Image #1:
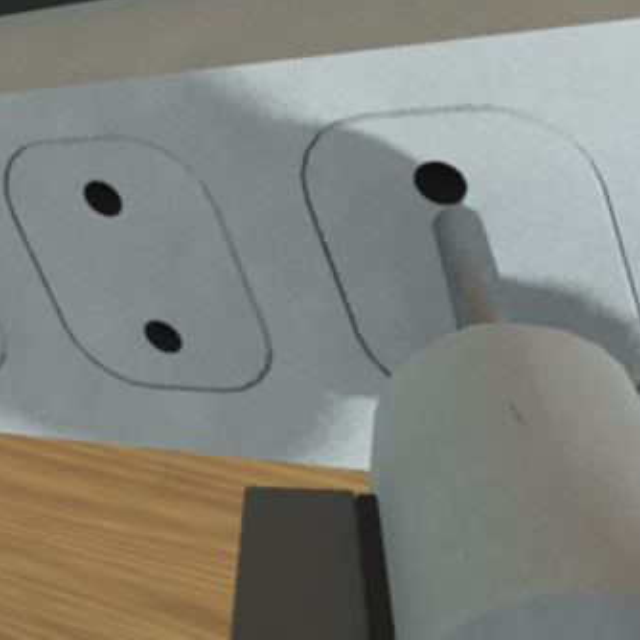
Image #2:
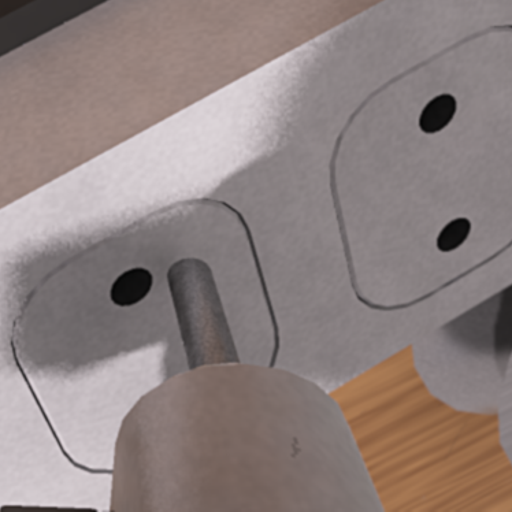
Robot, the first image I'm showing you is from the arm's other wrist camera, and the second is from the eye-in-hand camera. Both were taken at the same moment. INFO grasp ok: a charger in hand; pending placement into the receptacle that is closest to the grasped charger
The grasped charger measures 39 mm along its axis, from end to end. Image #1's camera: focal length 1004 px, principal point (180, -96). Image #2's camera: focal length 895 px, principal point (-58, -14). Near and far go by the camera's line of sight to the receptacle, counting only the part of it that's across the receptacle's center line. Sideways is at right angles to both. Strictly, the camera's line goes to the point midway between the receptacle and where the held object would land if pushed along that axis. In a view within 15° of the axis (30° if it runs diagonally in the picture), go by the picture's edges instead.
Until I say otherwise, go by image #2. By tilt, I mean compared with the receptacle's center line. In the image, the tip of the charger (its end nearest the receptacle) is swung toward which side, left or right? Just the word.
right
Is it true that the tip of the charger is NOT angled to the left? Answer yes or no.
yes
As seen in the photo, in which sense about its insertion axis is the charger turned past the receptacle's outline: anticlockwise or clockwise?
clockwise
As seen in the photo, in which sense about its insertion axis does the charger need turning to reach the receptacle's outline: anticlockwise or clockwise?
anticlockwise
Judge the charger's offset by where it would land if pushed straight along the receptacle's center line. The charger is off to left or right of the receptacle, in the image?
Right
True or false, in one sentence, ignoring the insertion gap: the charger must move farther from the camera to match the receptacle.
True, it must move farther from the camera.
